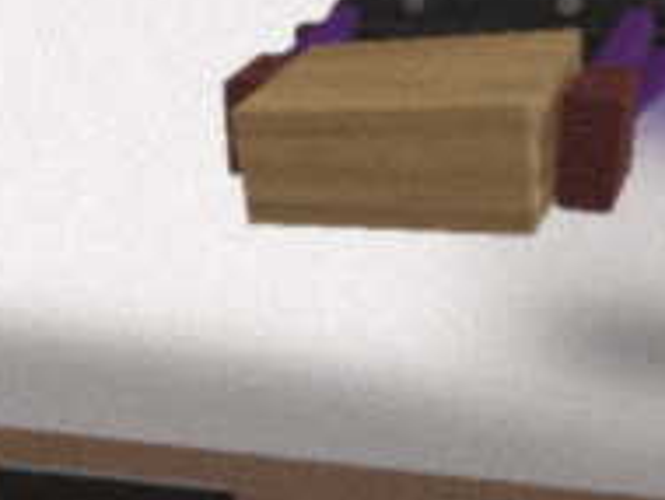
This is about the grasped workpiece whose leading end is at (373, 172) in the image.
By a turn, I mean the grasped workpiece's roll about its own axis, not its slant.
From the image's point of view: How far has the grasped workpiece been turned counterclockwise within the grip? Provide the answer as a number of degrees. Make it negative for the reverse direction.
5

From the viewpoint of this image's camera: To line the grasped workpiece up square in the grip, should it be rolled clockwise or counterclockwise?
Clockwise
